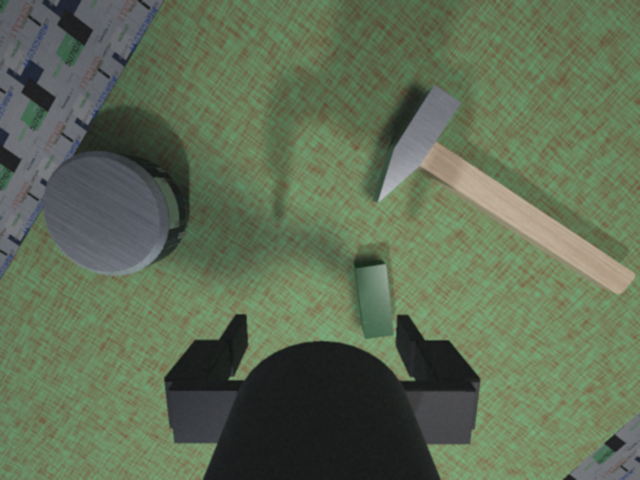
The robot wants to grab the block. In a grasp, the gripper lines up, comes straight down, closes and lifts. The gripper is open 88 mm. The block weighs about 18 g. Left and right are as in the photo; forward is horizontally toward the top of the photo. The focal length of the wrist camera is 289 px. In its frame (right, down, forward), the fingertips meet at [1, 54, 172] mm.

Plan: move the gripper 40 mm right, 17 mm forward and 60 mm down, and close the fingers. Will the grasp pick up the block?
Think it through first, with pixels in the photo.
Open fingertips: [316, 273] and [428, 273]
Their height above the table: 8 mm
Way in: clear.
The fingers overlap it by 7 mm from their tips.
Width at the pads: 24 mm
Once gripped, the pads press on it head-on.
Weight: about 18 g
Center of mass: [373, 298], 23 mm horizontally from the middle of where it's gripped
The pads can hold that.
Answer: Yes

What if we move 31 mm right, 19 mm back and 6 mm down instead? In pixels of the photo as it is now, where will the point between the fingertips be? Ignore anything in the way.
[371, 353]

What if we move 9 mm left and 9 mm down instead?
[307, 323]
